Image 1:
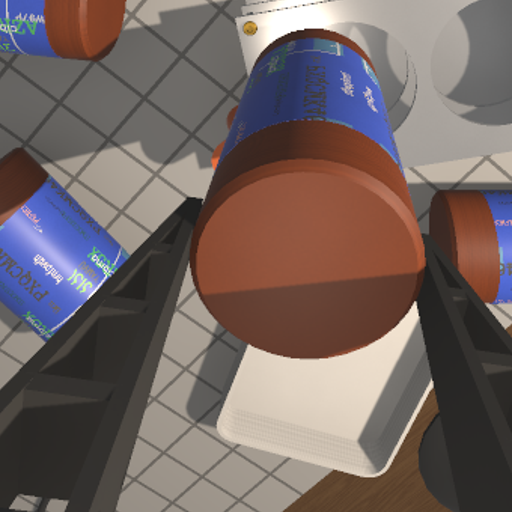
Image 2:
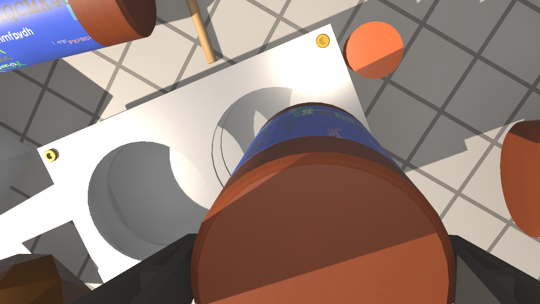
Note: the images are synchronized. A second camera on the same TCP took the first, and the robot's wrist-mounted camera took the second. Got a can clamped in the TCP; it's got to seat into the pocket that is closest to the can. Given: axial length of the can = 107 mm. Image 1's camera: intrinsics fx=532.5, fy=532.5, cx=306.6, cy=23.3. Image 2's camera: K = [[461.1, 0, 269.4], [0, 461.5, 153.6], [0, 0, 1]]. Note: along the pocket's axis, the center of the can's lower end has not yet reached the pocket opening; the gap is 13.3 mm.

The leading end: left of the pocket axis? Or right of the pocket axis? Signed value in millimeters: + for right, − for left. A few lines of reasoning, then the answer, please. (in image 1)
Leading end at (313, 88), pocket at (348, 87)
Gap along the axis ≈ 13.3 mm
Pushed straight in, it lands at (313, 77)
Its miss has a component of 33.9 px left
Scale that way ≈ 2.26 px/mm
Offset = 33.9 / 2.26 = 15.0 mm
So: -15.0
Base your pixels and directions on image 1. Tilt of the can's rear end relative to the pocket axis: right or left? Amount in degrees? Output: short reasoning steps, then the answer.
Leading end at (313, 88)
50 mm back along its center line: (311, 147)
If it were straight, that would be at (314, 147)
The difference has a component of 3.4 px left
At about 3.06 px/mm, that's 3.4 / 3.06 = 1.1 mm
Its rear end leans asin(1.1 / 50) = 1° that way, so its leading end points right
So: 1 degree left
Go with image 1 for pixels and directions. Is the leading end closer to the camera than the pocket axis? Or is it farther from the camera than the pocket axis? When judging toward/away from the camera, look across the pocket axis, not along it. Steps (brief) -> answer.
Image 1: leading end at (313, 88), pocket at (348, 87)
Image 2: leading end at (312, 164), pocket at (276, 153)
Let g be the gap along the axis, d the offset away from image 1's camera, and s the offset to the right in image 1
s ≈ -15.0 mm
In image 1 it looks -2.1 mm out along the axis: 0.39 g + 0.92 d + 0.08 s = -2.1
In image 2 it looks -1.4 mm out along the axis: 0.22 g - 0.75 d + 0.63 s = -1.4
Solving: g = 13.6 mm, d = -6.7 mm
So: Closer
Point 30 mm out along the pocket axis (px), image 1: (353, 117)
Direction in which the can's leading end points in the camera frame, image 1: [0.03, -0.26, 0.96]
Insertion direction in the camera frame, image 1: [0.00, -0.27, 0.96]
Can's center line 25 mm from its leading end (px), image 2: (313, 180)
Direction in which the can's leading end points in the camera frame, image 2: [0.08, -0.20, 0.98]
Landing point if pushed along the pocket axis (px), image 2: (312, 158)
